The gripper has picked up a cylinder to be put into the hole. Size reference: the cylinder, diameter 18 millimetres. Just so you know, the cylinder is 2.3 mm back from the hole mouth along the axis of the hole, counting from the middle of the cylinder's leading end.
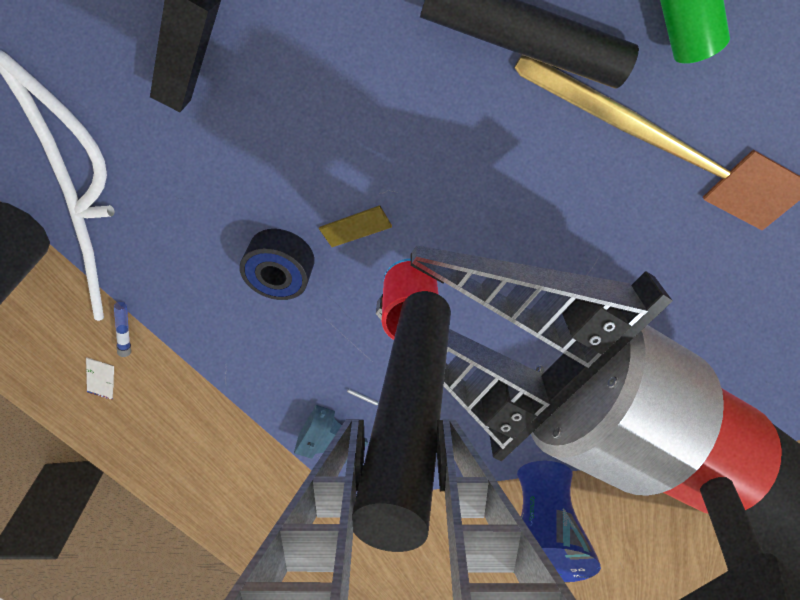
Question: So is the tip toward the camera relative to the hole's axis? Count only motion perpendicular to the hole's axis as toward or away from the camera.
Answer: Yes

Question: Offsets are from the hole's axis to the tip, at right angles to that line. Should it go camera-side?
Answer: No.

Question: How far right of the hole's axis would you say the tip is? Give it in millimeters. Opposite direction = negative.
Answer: 5.6

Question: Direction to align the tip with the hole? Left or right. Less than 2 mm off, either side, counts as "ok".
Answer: Left

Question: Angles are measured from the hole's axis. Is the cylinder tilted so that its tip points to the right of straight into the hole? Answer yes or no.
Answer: yes

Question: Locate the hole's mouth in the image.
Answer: (411, 321)

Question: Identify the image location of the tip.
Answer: (426, 312)

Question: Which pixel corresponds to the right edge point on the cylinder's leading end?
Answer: (450, 312)

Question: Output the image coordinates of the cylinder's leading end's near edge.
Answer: (425, 291)

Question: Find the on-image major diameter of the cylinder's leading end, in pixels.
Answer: 49 px

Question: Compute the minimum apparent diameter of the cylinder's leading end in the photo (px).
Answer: 40 px

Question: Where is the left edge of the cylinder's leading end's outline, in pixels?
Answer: (401, 311)

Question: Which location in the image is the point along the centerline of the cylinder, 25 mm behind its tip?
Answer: (418, 355)

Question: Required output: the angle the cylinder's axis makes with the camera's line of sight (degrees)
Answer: 35°

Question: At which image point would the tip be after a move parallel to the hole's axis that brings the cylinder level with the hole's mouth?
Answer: (425, 308)

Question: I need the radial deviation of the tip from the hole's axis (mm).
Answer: 7.9 mm
